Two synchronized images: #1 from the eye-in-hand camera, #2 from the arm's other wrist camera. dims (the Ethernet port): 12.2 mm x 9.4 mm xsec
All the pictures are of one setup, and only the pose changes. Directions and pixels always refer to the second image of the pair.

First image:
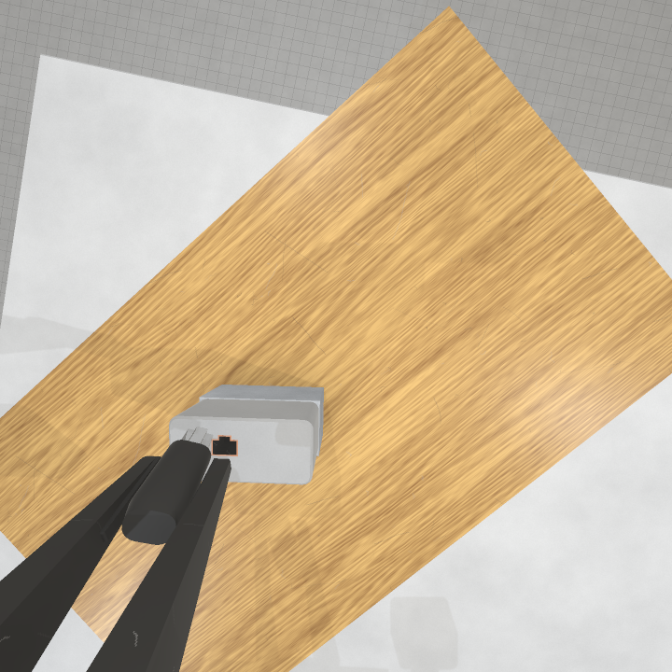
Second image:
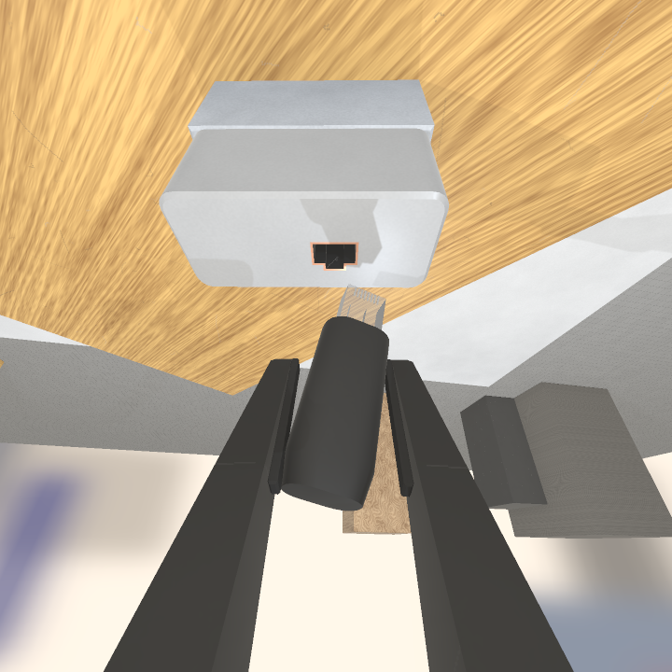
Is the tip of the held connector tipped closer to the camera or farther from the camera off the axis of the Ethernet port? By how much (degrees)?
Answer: Farther, 7°
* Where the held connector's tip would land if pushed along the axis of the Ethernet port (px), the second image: (362, 275)
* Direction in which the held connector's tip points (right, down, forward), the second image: [0.20, -0.75, 0.64]

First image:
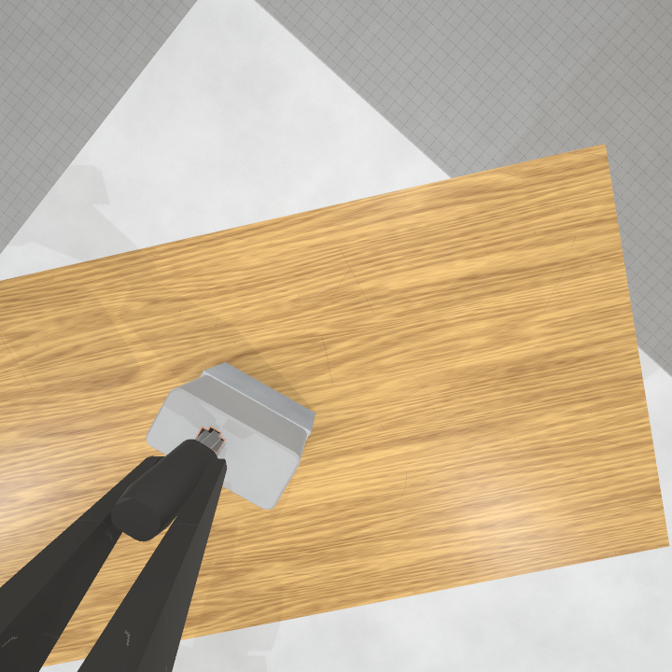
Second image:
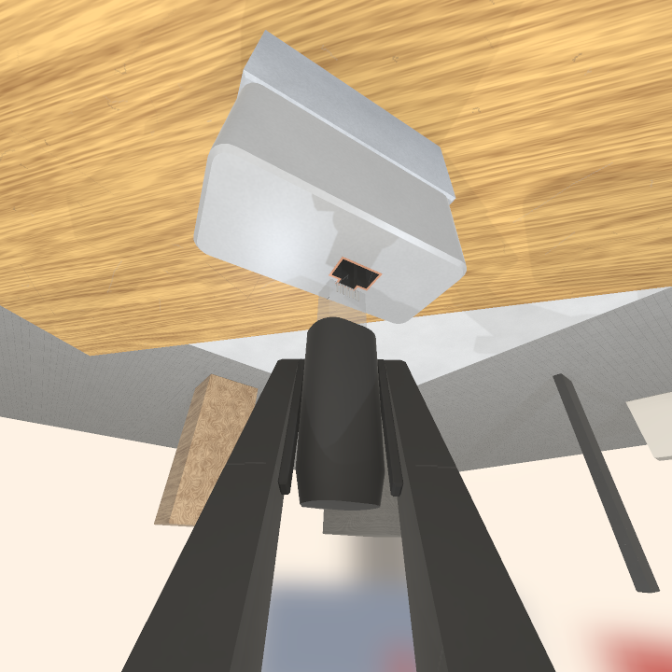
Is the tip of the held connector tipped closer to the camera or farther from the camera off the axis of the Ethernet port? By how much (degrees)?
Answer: Farther, 1°
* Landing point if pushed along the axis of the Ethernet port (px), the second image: (342, 277)
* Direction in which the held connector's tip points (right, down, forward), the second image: [0.02, -0.82, 0.58]

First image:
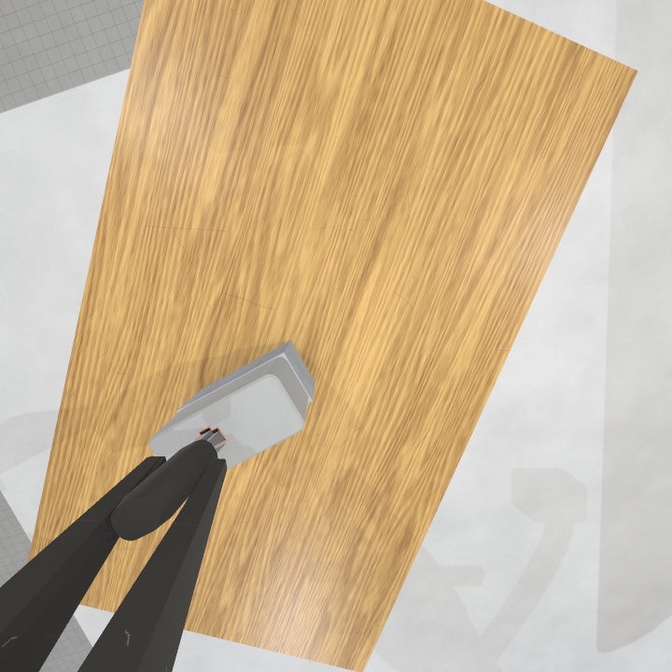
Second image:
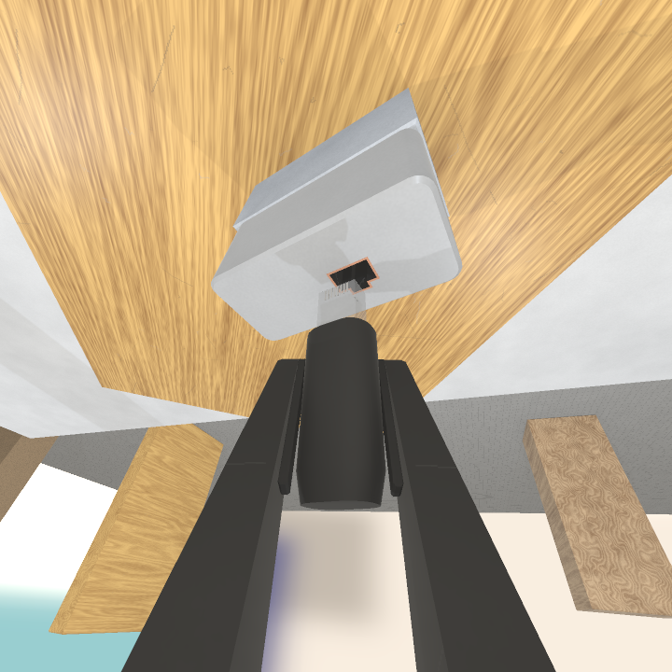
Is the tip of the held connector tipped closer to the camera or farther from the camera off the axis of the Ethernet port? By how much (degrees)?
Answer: Closer, 5°
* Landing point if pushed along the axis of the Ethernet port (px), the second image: (343, 280)
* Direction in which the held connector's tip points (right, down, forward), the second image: [0.02, -0.82, 0.58]

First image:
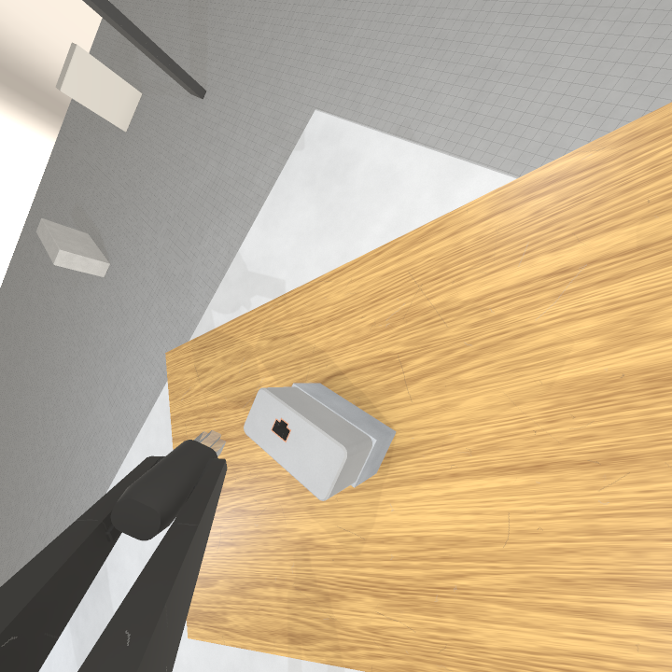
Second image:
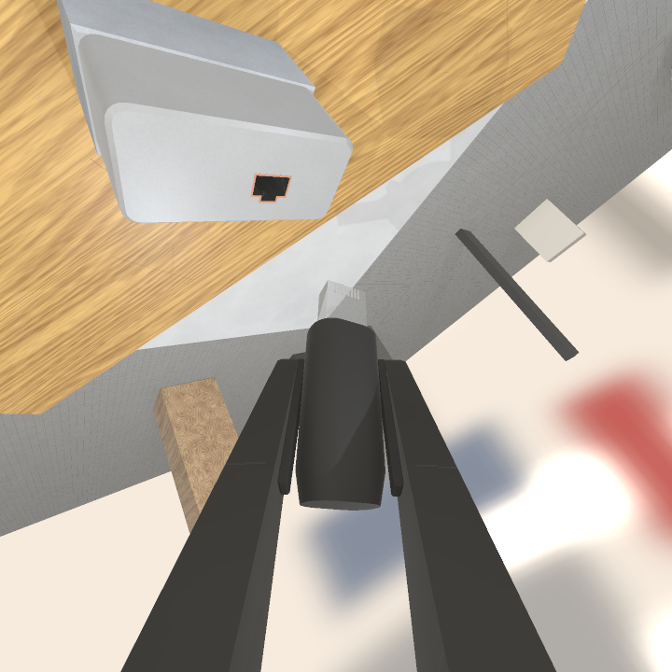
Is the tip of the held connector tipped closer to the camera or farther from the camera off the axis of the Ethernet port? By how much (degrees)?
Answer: Farther, 21°
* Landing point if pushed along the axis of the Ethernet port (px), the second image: (275, 186)
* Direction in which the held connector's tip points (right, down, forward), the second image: [0.02, -0.82, 0.58]
